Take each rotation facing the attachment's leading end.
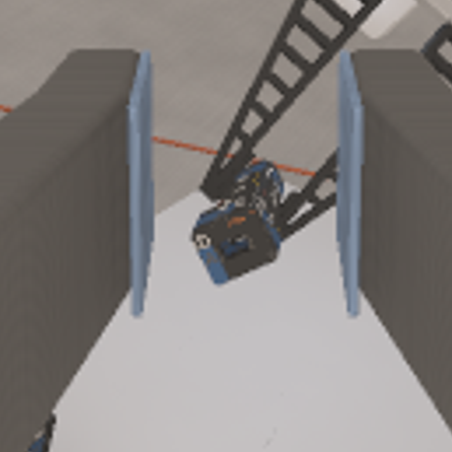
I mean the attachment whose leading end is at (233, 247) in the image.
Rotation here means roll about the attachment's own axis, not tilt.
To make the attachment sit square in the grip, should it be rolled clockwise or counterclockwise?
counterclockwise
